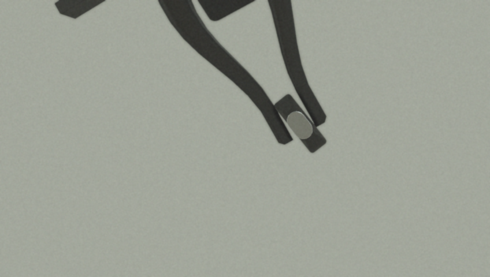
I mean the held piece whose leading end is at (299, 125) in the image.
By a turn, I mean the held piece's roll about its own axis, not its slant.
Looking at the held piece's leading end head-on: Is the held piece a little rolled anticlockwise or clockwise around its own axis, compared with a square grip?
Anticlockwise

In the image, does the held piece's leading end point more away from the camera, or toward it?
Toward
